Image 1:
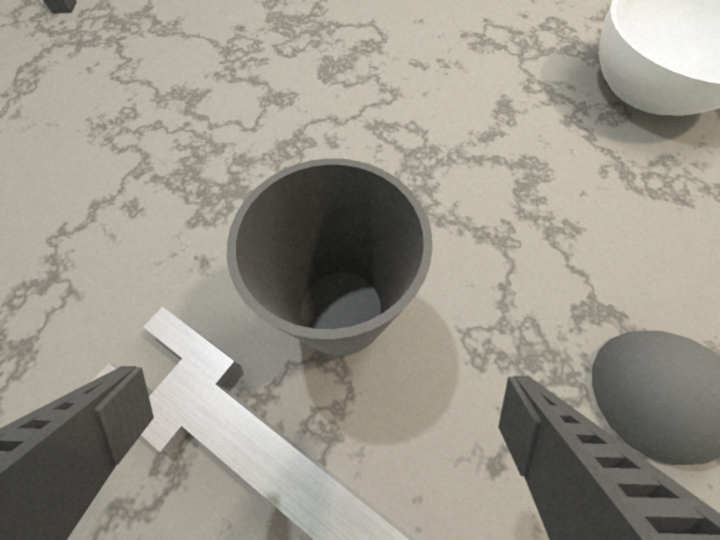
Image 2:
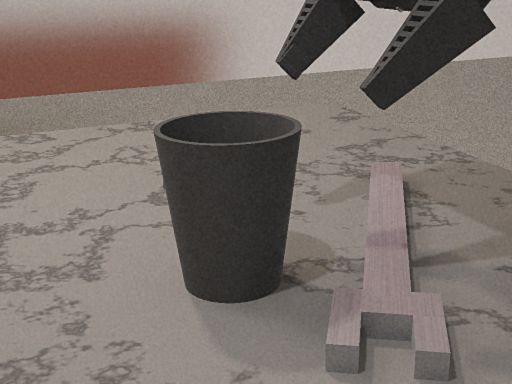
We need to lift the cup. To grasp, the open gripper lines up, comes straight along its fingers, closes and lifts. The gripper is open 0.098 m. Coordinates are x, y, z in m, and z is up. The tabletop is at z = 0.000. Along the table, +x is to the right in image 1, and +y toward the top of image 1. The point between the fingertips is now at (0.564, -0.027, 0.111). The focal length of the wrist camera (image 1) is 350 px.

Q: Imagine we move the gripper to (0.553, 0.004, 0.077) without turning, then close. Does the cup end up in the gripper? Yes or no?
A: No

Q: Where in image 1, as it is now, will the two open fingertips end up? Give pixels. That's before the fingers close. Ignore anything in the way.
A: (187, 319) and (430, 324)

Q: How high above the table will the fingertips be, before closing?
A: 0.077 m
